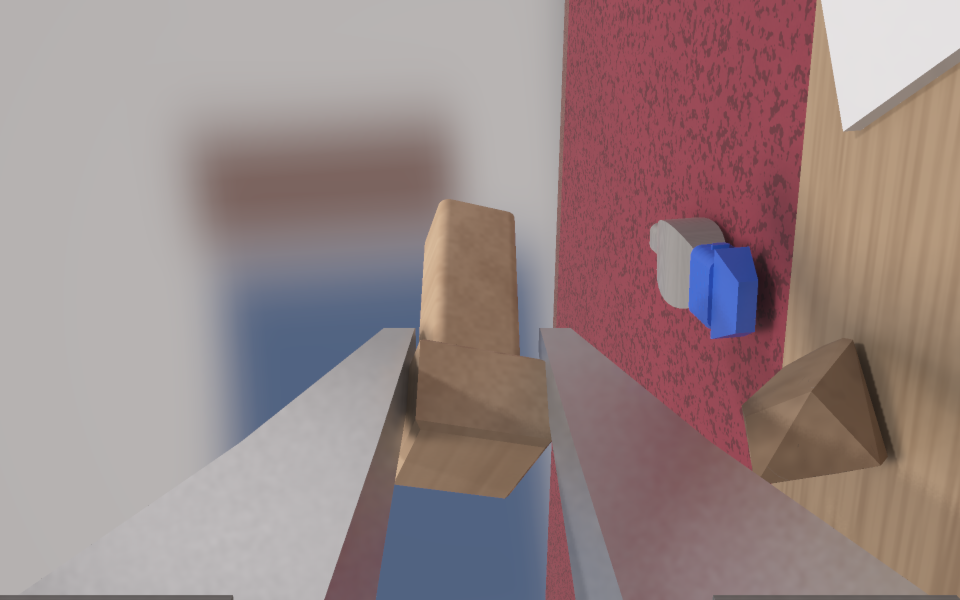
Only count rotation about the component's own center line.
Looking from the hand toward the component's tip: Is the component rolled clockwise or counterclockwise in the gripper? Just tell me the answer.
clockwise
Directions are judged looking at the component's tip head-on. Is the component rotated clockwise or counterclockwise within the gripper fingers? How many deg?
counterclockwise, 17°
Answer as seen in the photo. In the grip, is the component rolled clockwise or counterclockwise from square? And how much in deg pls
clockwise, 17°
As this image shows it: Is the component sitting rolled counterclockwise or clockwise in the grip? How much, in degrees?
clockwise, 17°
